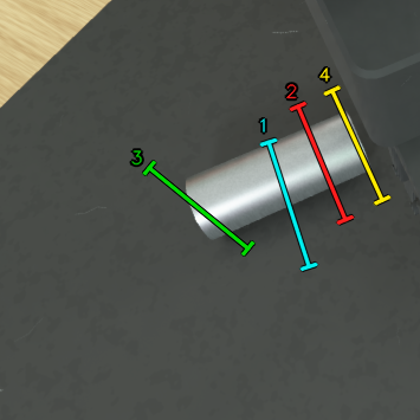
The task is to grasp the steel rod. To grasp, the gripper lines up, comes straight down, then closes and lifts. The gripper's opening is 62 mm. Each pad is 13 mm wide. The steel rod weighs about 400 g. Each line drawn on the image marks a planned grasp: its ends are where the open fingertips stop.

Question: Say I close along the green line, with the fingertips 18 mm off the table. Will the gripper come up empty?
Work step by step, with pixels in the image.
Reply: Open fingertips: [149, 168] and [248, 248]
Way in: clear.
The fingers overlap it by 12 mm from their tips.
They meet a corner or a slope.
That's too steep for friction to hold.
Answer: Yes
